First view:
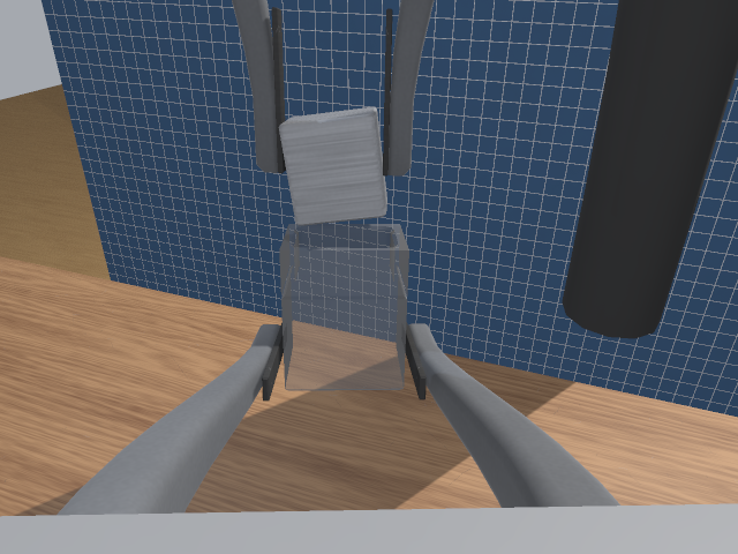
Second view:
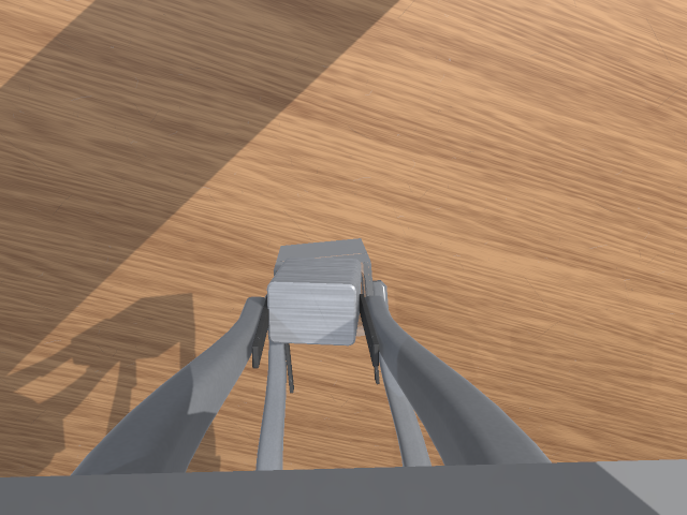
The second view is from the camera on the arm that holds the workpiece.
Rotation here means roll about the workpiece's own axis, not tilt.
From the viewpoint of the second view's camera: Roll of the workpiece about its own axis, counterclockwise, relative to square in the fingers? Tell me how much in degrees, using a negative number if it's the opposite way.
0.2
